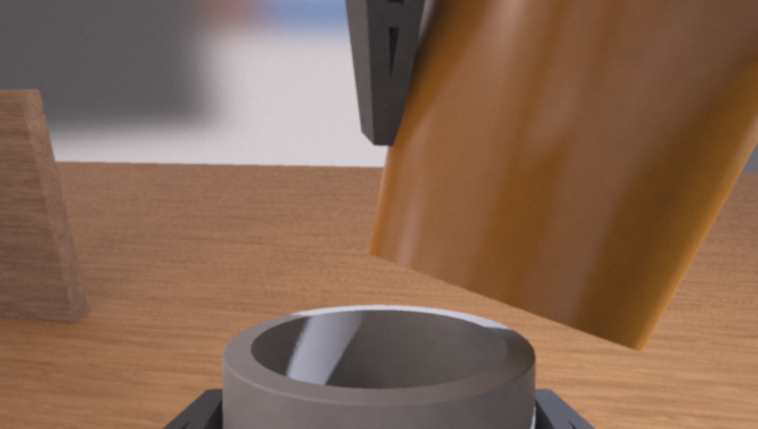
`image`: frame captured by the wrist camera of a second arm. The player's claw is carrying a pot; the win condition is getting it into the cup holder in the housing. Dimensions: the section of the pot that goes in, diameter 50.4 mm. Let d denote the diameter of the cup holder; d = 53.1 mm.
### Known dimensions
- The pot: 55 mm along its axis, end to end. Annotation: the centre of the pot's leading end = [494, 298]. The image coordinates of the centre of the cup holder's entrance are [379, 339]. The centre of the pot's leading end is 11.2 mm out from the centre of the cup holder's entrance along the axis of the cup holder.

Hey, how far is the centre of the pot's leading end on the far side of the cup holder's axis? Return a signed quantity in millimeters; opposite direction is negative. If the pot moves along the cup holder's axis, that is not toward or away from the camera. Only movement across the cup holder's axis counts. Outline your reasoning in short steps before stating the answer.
Leading end at [494, 298], cup holder at [379, 339]
Gap along the axis ≈ 11.2 mm
Pushed straight in, it lands at [494, 357]
Its miss has a component of 14.5 px towards the camera
Scale that way ≈ 1.56 px/mm
Offset = 14.5 / 1.56 = 9.3 mm
Final answer: -9.3
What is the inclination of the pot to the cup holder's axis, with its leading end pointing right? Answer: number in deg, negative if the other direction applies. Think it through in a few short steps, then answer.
Leading end at [494, 298]
50 mm back along its center line: [576, 55]
If it were straight, that would be at [497, 29]
The difference has a component of 87.7 px right
At about 5.43 px/mm, that's 87.7 / 5.43 = 16.2 mm
Its rear end leans asin(16.2 / 50) = 19° that way, so its leading end points left
Final answer: -19
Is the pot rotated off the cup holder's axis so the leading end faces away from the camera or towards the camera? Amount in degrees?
Towards, 9°
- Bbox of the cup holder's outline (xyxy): [251, 309, 506, 388]
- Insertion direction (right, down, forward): [0.00, 1.00, 0.04]
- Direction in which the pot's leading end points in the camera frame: [-0.34, 0.94, -0.08]
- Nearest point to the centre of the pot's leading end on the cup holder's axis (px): [379, 286]
